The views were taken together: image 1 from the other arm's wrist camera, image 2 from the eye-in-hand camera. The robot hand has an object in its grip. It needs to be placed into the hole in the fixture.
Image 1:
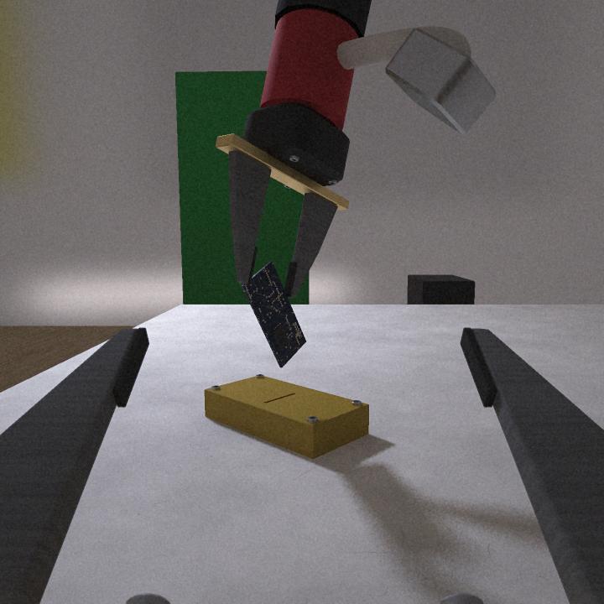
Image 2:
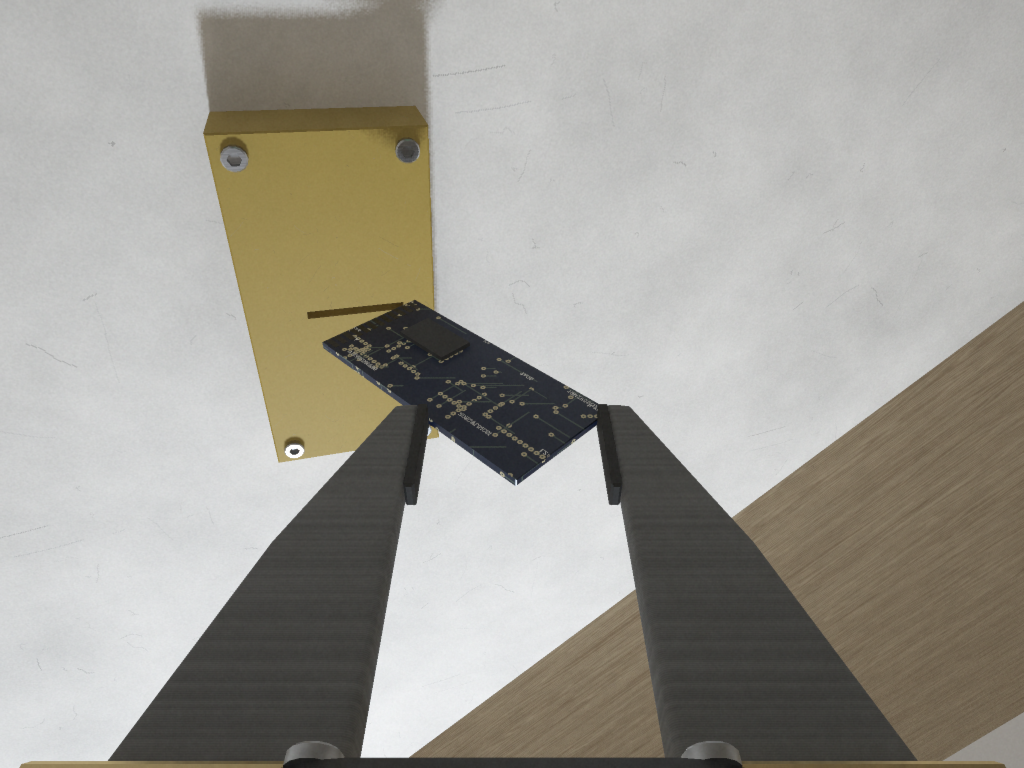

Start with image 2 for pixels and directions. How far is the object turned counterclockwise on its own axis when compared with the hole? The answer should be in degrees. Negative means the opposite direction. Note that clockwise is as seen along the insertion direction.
2
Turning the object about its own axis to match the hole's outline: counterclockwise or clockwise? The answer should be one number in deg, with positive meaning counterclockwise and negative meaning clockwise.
-2
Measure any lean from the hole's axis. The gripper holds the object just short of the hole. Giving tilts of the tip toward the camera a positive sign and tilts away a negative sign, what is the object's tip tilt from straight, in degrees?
+2°
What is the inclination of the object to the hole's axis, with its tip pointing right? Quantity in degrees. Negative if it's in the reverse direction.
-29
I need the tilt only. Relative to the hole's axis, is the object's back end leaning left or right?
right
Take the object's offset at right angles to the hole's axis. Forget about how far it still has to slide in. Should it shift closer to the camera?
No
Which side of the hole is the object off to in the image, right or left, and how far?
Right, 2.8 mm
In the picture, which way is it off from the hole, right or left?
right
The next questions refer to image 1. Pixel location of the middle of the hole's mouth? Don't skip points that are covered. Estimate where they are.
(280, 397)
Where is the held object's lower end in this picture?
(293, 354)
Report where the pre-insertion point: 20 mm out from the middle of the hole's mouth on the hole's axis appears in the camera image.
(279, 367)
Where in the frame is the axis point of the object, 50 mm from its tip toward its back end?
(262, 285)
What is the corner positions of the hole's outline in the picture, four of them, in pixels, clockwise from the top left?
(263, 402), (293, 393), (295, 393), (266, 403)
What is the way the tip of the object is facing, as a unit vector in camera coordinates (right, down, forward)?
[0.34, 0.81, 0.47]
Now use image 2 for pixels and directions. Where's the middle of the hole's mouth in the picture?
(356, 310)
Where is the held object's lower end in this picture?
(370, 322)
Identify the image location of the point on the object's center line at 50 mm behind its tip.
(532, 424)
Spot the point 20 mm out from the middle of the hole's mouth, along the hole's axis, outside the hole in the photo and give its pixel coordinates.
(364, 349)
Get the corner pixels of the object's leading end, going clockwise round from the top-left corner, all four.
(321, 341), (414, 299), (414, 305), (322, 347)
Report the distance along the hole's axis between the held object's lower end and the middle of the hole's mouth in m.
0.0305 m
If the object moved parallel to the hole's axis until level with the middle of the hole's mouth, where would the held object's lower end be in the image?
(357, 263)
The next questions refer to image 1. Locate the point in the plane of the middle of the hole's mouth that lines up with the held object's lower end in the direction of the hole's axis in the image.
(294, 403)
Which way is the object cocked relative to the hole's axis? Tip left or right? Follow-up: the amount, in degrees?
right, 20°
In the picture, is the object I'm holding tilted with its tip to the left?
No
